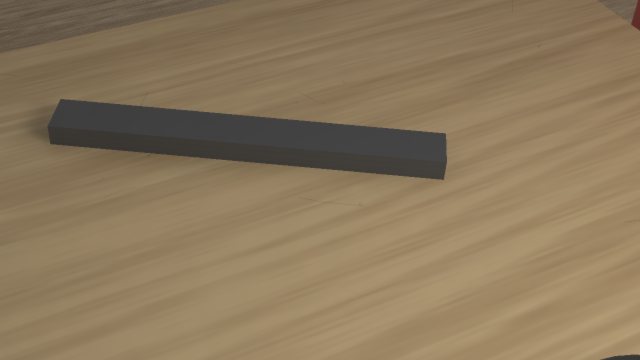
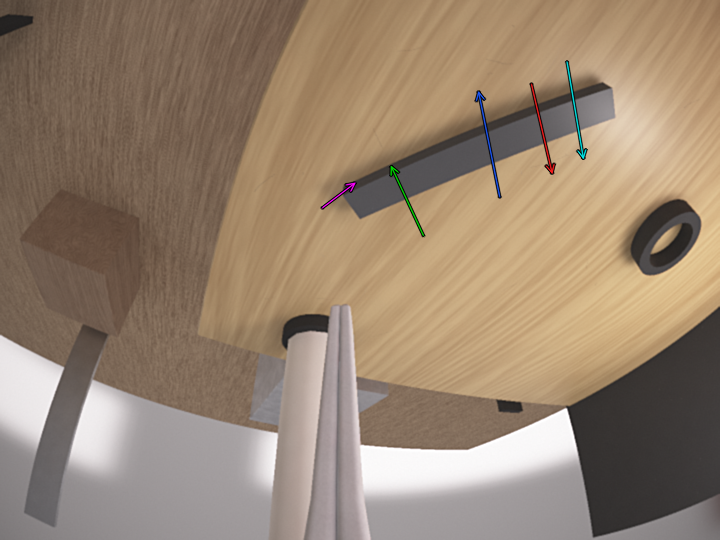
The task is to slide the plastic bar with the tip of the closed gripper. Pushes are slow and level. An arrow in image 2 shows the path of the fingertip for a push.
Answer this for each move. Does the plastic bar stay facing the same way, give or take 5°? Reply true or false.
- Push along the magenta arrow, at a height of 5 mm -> true
